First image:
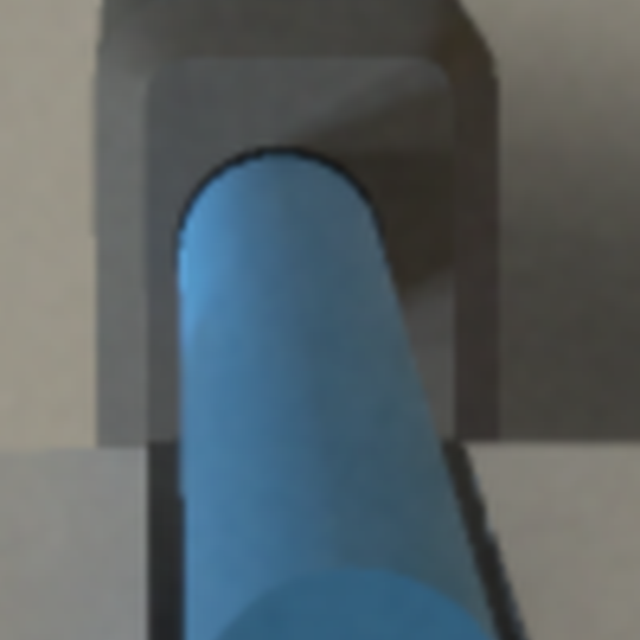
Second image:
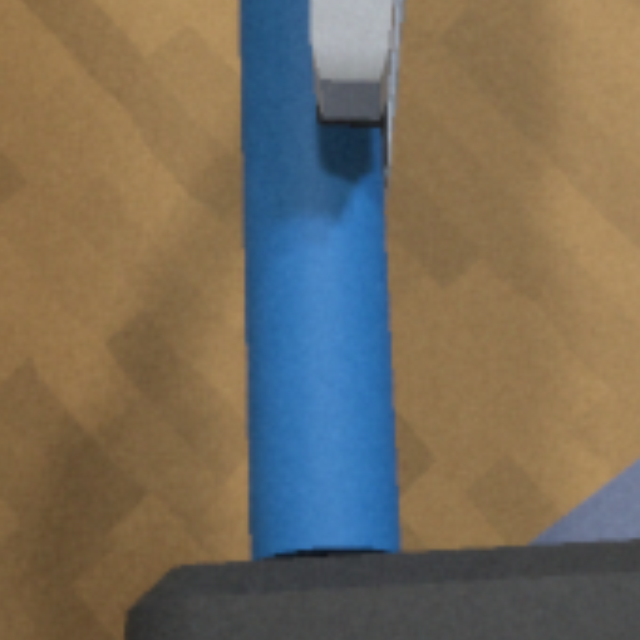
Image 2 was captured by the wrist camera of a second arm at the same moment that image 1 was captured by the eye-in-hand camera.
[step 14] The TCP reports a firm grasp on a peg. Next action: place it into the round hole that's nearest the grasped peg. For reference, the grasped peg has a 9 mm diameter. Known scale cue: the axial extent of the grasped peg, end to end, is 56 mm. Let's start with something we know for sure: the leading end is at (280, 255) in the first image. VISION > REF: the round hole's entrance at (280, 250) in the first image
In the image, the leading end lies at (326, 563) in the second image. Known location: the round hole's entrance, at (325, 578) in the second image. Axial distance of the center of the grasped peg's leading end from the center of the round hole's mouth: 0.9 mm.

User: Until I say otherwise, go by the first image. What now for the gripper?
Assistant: It's lined up and straight, so slide it straight in.
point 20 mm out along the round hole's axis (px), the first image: (301, 369)
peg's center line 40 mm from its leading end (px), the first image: (323, 541)
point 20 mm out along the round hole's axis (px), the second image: (316, 266)
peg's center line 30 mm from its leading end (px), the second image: (310, 111)
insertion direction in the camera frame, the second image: [0.08, 0.93, -0.35]
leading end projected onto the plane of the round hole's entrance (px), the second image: (326, 577)
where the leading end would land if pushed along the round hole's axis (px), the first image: (279, 251)
